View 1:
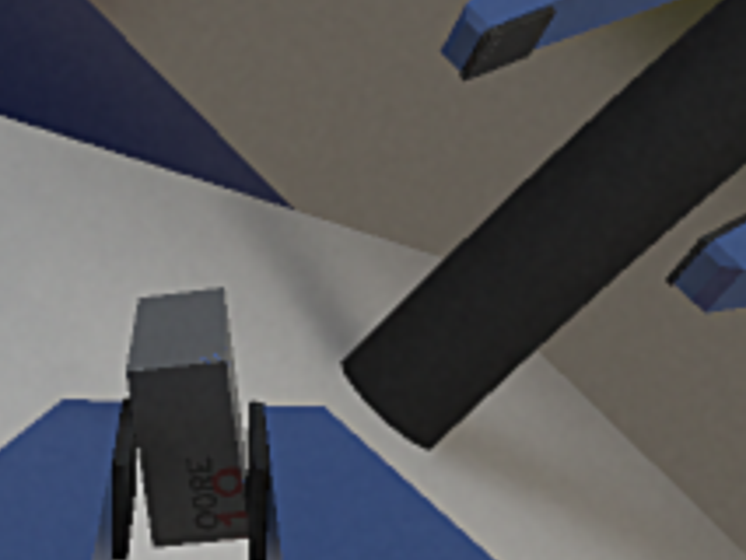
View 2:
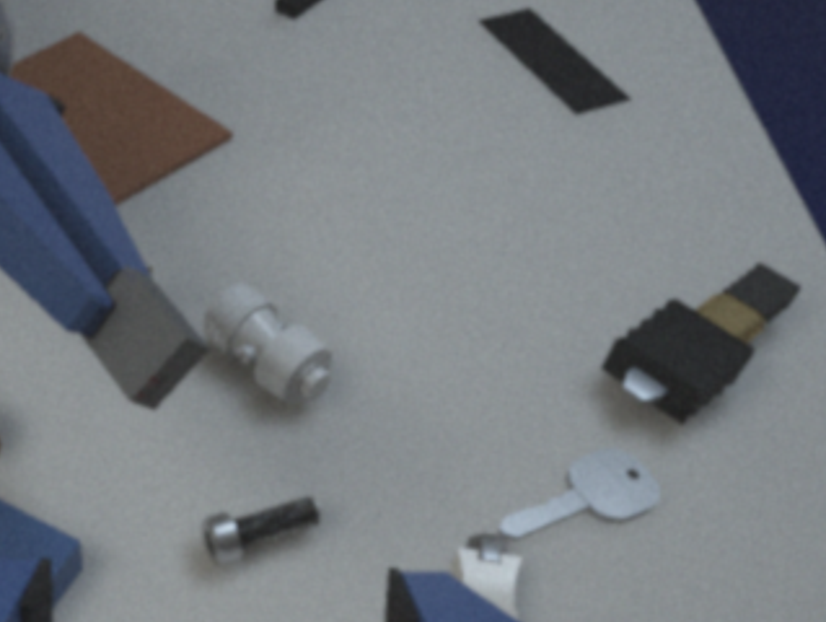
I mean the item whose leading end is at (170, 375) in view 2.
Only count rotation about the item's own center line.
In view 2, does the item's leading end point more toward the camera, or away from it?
Toward
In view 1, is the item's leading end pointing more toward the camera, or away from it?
Away
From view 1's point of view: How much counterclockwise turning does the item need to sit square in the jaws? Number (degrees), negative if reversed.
-9
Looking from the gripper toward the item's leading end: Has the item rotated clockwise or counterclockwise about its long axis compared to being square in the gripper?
Counterclockwise
